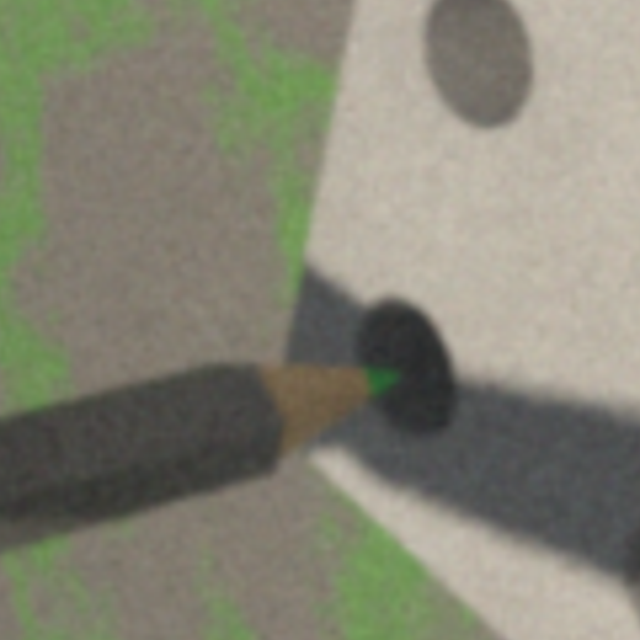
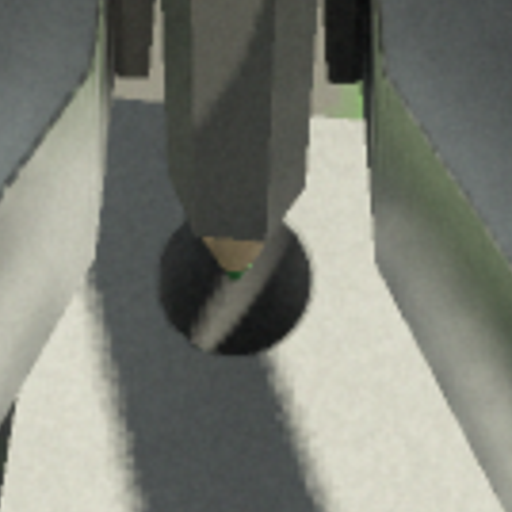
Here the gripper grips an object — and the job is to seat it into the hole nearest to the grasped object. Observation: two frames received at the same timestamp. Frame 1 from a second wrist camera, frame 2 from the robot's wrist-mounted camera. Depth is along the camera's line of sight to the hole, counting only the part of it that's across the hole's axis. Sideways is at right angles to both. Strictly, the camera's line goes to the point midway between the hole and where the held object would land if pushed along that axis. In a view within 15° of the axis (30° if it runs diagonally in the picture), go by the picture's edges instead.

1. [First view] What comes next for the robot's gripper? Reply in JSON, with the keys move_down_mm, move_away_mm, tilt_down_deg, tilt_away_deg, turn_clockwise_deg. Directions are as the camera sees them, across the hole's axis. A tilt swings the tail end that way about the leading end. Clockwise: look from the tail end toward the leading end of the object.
{"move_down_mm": -0.4, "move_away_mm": 0.6, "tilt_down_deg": 0, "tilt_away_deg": 0, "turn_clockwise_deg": 0}
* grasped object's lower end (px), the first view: x=392, y=376
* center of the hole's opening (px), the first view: x=402, y=368
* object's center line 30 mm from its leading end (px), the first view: x=95, y=457
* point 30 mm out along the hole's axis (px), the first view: x=110, y=448
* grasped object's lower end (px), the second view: x=235, y=274
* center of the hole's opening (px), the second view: x=234, y=275
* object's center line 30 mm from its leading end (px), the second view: x=238, y=77
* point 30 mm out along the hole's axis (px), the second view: x=237, y=81
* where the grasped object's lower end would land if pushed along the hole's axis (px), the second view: x=234, y=284
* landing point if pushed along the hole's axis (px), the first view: x=408, y=371

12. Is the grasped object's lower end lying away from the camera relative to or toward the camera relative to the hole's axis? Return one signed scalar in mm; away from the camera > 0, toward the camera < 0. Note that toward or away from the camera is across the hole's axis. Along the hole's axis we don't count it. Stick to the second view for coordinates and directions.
-0.7

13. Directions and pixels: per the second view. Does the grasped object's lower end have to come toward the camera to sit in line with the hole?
no
